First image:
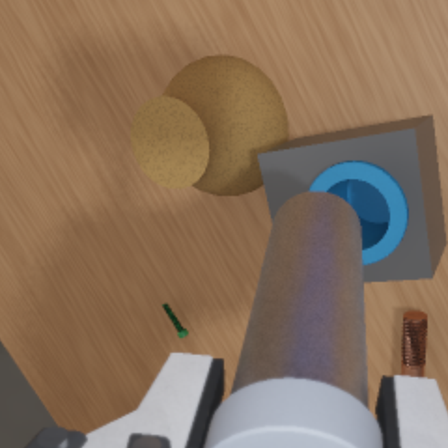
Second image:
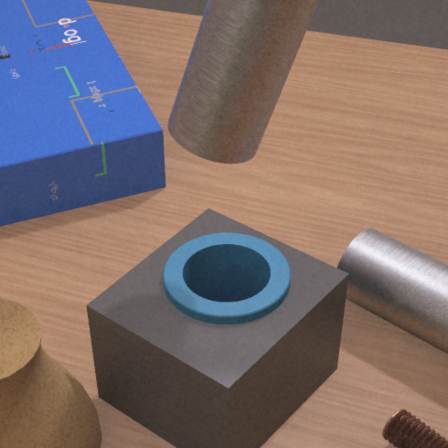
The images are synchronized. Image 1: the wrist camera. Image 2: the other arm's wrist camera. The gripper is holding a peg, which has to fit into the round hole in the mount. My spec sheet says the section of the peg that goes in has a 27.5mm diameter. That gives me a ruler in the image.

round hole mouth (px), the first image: [353, 215]
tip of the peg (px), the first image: [316, 232]
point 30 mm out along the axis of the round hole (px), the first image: [330, 238]
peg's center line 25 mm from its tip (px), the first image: [312, 275]
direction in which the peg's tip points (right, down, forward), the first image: [0.07, -0.56, 0.83]
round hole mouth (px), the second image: [226, 272]
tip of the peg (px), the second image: [212, 136]
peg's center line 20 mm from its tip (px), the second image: [234, 76]
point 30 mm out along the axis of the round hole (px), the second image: [226, 197]
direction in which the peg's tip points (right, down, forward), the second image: [-0.23, 0.71, 0.67]
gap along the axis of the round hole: 48 mm
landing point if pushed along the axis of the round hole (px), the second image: [213, 259]
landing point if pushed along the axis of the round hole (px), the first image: [356, 196]

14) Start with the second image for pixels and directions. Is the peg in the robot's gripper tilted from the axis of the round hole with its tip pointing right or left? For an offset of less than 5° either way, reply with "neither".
left

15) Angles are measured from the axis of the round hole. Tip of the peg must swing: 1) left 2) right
2

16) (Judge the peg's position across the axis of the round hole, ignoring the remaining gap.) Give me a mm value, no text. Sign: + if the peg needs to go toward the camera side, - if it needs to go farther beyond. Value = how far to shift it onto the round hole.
6

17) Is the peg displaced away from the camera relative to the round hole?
Yes

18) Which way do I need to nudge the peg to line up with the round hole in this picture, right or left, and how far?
Right, 4 mm

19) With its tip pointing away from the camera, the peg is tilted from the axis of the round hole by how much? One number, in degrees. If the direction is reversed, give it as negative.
-3

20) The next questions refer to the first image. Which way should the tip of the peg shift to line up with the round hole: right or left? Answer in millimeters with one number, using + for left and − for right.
1
